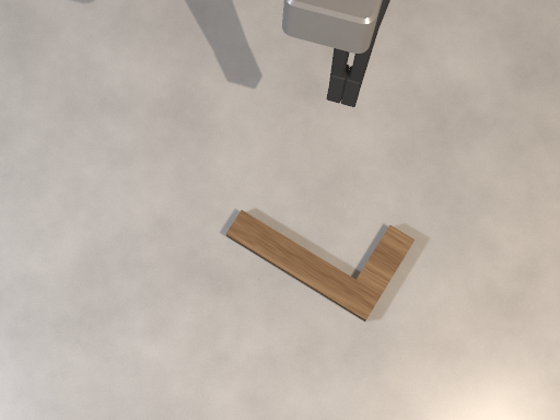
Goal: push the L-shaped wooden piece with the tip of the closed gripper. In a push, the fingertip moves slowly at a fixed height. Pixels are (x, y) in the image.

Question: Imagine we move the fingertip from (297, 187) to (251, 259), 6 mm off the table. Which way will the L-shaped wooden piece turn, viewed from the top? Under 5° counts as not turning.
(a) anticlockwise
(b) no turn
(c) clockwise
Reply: a
